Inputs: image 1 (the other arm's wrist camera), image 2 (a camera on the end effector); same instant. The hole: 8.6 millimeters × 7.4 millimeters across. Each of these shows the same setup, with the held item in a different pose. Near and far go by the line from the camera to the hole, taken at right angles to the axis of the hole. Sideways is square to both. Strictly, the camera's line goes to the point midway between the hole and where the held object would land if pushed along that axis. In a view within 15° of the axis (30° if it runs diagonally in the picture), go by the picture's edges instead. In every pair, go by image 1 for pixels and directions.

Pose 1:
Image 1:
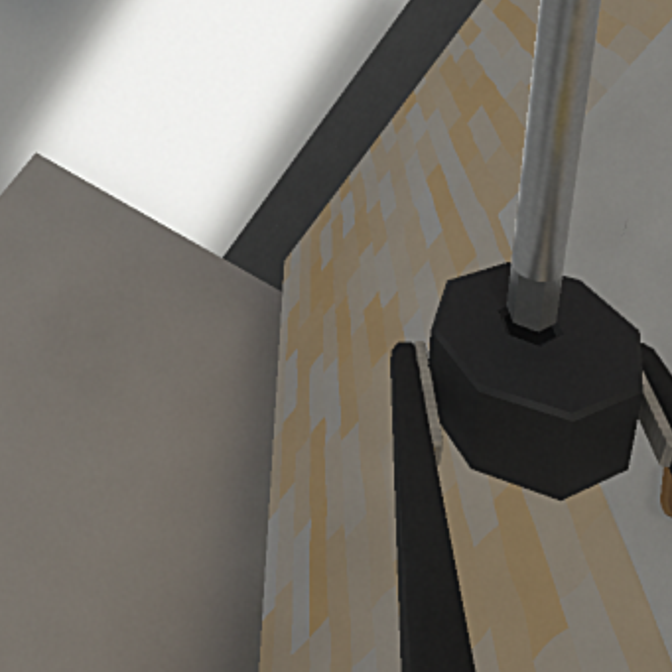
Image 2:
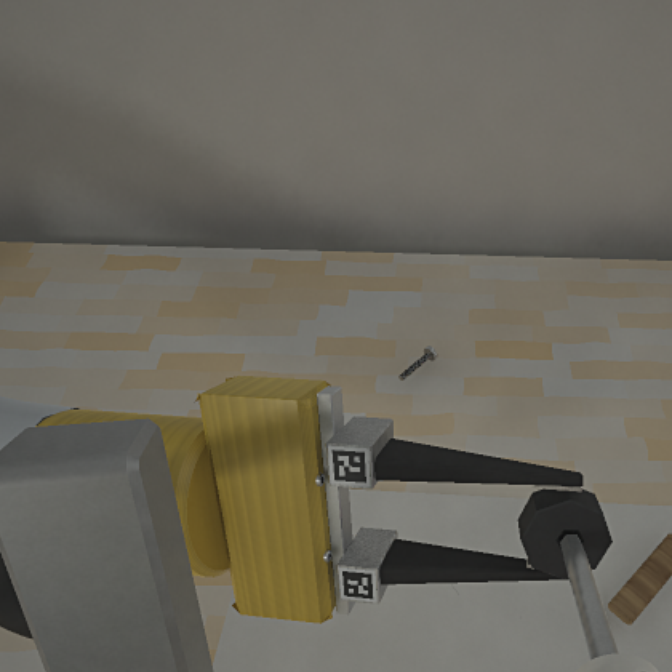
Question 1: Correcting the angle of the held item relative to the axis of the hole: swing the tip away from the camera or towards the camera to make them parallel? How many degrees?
0°
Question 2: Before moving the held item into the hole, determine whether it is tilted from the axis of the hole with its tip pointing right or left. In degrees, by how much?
0°
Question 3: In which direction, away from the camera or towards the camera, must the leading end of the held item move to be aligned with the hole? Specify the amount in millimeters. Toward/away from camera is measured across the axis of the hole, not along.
0 mm

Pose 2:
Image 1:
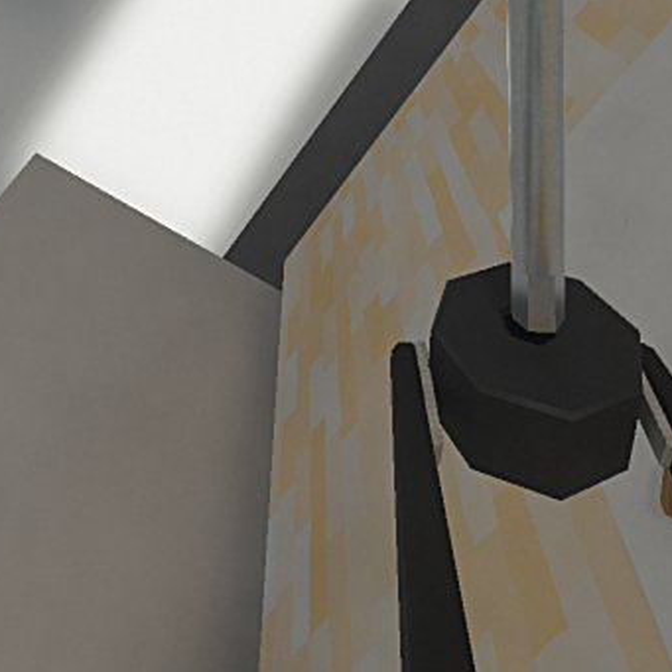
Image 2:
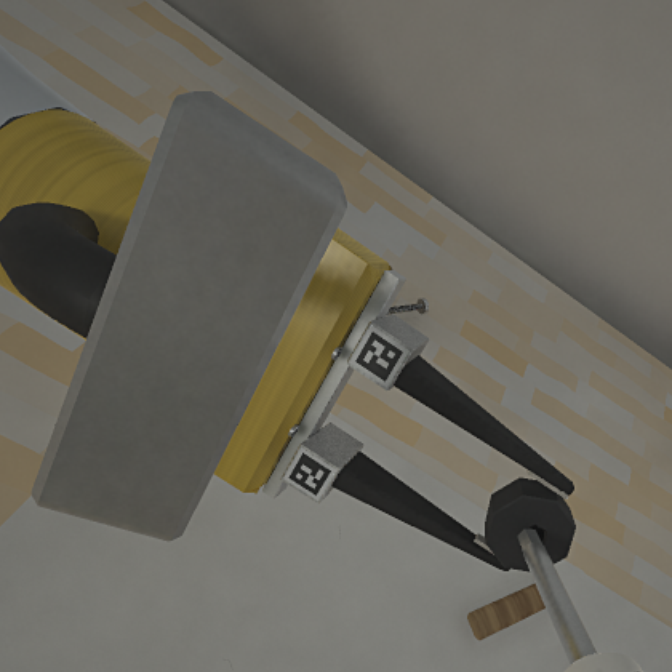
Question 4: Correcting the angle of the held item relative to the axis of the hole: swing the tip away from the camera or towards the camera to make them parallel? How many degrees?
away, 7°
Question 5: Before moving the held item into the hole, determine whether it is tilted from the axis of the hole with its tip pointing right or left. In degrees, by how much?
right, 7°
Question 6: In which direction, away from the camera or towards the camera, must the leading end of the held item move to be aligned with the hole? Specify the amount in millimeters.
away, 3 mm
